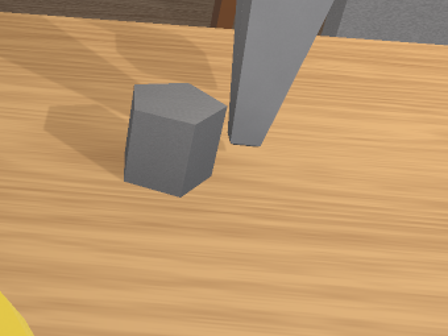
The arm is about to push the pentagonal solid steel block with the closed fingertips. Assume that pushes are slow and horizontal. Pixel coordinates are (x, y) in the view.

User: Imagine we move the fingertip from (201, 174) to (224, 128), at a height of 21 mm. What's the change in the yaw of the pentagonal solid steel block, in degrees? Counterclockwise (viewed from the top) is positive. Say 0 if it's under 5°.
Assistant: 58
